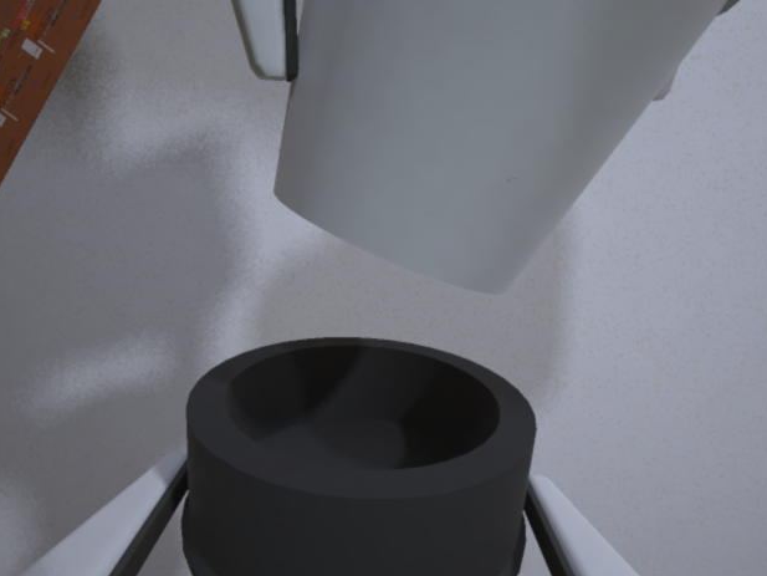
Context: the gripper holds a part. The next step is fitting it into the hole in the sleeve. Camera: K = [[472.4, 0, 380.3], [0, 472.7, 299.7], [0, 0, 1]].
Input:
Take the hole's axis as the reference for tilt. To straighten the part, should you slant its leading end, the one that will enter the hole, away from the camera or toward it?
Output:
toward
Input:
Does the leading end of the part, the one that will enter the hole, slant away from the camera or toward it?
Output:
away
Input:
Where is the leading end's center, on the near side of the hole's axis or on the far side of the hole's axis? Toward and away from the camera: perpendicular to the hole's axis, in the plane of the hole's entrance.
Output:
Near side
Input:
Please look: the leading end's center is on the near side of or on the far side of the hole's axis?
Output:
Near side
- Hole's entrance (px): (364, 390)
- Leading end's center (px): (392, 237)
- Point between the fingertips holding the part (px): (485, 90)
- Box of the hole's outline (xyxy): [225, 345, 499, 470]
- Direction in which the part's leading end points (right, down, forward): [-0.39, 0.88, 0.27]
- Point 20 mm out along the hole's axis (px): (371, 297)
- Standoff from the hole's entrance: 32.8 mm
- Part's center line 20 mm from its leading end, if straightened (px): (402, 118)
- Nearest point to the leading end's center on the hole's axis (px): (375, 232)
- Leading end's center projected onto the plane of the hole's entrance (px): (379, 404)
